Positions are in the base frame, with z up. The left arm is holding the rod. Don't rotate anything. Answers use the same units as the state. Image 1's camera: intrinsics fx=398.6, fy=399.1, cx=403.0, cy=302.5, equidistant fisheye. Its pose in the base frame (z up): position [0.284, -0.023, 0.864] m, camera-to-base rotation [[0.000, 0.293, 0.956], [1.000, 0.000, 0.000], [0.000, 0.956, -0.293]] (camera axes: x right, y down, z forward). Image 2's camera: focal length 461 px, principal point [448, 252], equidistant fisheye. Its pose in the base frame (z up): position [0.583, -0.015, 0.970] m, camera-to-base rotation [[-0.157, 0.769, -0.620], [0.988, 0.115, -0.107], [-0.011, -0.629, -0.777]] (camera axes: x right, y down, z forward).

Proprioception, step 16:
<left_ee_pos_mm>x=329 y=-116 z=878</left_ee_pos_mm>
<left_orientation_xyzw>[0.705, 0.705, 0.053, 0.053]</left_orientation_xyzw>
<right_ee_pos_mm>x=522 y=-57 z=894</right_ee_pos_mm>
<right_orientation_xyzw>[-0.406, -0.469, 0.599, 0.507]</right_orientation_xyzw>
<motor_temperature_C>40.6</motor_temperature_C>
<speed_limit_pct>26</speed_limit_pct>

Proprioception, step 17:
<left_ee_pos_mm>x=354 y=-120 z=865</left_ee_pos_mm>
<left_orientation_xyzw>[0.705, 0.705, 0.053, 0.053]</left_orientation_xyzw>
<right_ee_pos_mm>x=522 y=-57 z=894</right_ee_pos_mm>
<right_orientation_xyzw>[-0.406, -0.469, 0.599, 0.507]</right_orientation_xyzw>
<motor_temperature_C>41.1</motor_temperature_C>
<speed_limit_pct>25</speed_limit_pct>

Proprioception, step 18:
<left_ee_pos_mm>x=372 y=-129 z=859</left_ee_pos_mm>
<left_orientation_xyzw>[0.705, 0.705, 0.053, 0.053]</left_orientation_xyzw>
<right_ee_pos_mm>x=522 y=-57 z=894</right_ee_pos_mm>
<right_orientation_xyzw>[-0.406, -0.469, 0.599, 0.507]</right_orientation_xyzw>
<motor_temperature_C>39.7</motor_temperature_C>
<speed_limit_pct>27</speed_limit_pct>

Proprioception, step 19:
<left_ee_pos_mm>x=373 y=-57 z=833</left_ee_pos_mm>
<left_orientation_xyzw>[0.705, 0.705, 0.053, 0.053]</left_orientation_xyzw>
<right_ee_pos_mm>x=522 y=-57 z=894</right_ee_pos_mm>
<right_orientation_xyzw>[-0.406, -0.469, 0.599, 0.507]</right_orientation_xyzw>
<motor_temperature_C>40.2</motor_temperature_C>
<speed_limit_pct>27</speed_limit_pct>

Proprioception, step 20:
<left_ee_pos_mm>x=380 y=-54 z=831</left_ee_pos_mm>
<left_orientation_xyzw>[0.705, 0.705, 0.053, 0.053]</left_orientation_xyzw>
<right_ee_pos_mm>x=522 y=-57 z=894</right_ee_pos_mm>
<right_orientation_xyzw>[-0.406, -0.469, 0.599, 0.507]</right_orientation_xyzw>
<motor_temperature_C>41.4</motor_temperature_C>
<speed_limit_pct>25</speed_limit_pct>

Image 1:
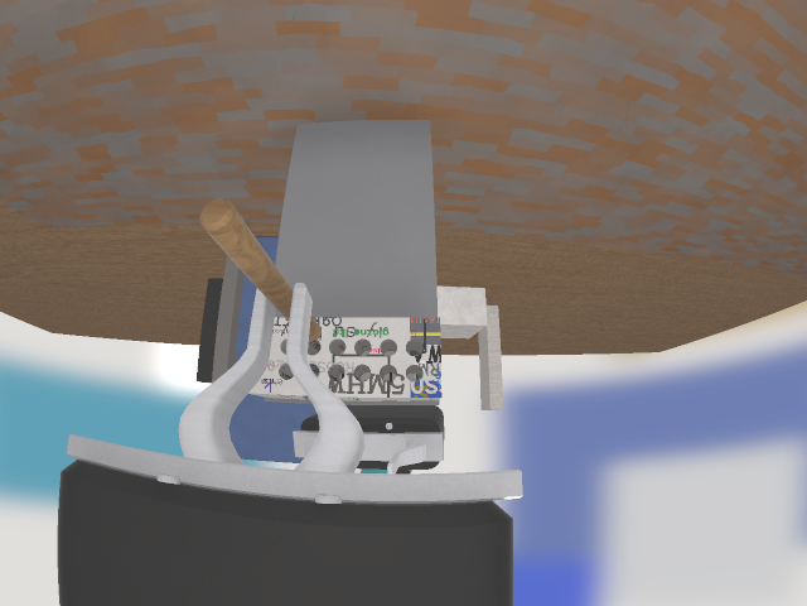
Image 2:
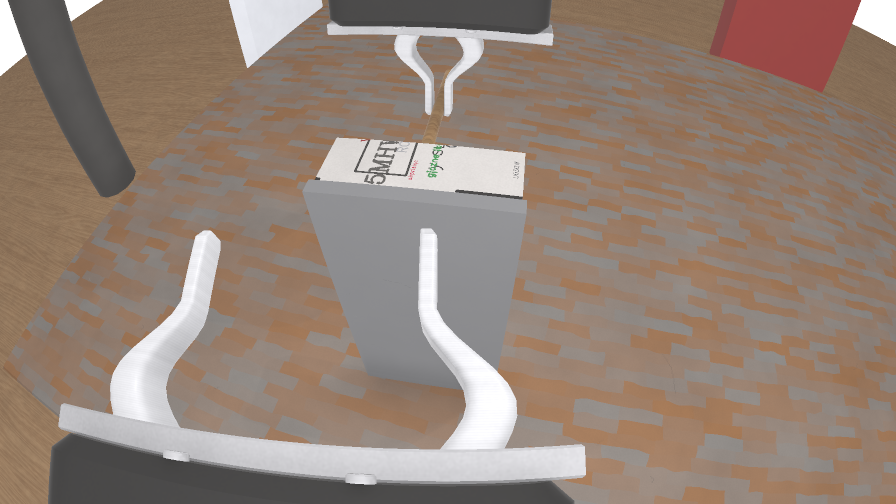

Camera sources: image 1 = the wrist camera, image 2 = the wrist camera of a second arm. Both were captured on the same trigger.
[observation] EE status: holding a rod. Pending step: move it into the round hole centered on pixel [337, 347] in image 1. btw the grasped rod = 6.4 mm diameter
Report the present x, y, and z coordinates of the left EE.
x=380 y=-54 z=831
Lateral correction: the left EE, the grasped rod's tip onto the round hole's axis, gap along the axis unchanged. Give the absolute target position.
x=380 y=-50 z=831
